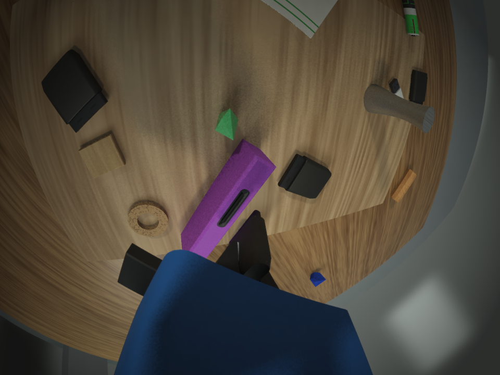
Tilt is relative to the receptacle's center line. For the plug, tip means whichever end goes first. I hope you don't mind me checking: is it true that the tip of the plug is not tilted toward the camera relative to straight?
Yes
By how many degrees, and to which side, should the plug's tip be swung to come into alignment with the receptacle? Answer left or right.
12 degrees, left
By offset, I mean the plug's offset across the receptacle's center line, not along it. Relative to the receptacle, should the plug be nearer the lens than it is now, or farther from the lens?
Nearer
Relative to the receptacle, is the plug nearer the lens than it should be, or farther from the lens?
Farther
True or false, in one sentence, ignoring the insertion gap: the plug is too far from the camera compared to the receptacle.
True, it is too far from the camera.
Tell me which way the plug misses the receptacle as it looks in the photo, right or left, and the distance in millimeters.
Right, 2.3 millimeters
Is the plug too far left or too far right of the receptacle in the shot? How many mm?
Right, 2.3 mm
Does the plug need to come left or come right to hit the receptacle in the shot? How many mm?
Left, 2.3 mm
